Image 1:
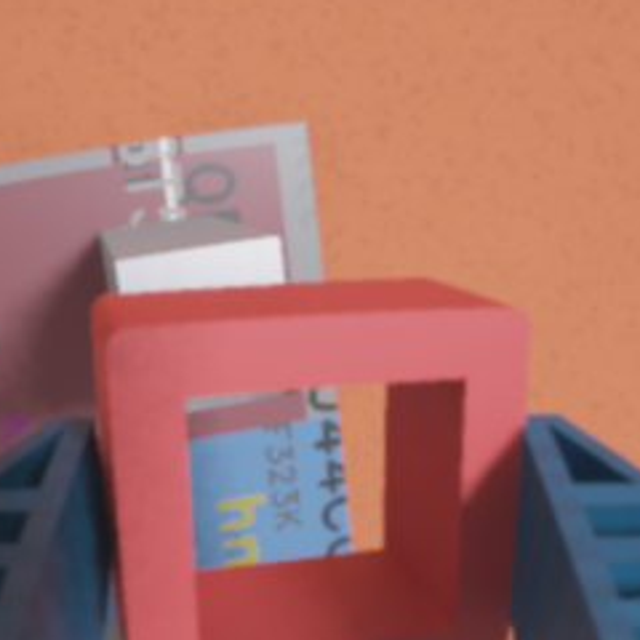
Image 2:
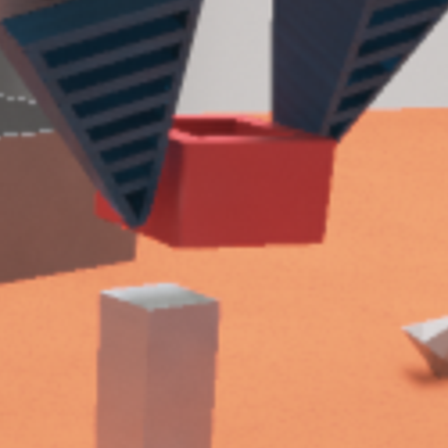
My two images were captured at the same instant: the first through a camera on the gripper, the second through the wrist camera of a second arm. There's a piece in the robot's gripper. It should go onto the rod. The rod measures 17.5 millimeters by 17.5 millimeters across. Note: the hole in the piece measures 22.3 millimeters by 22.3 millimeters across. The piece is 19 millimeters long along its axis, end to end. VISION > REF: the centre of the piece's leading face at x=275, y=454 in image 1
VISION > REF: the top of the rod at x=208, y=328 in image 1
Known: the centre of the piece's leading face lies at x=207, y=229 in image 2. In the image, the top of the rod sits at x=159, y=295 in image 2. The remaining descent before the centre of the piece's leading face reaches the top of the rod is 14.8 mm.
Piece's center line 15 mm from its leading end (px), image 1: x=318, y=507
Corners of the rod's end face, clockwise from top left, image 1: x=115, y=261, x=278, y=236, x=297, y=393, x=141, y=420
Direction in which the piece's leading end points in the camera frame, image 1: [-0.26, -0.35, 0.90]
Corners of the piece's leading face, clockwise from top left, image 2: x=91, y=214, x=234, y=210, x=327, y=244, x=176, y=250
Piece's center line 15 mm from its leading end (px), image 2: x=215, y=148
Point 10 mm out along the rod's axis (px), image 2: x=162, y=245
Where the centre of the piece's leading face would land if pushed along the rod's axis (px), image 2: x=202, y=305
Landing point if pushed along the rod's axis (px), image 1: x=247, y=417
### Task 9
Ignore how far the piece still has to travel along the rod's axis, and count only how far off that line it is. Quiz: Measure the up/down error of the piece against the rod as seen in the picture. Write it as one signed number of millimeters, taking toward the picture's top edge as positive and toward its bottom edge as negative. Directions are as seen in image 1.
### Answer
-10 mm
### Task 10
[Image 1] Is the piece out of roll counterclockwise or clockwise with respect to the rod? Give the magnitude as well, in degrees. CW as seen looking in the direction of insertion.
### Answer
Clockwise, 6 degrees
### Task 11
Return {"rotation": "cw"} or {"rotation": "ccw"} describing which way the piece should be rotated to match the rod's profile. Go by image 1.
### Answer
{"rotation": "ccw"}
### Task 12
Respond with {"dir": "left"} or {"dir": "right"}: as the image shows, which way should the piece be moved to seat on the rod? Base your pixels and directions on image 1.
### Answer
{"dir": "left"}
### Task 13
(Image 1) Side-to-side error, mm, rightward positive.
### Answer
4 mm
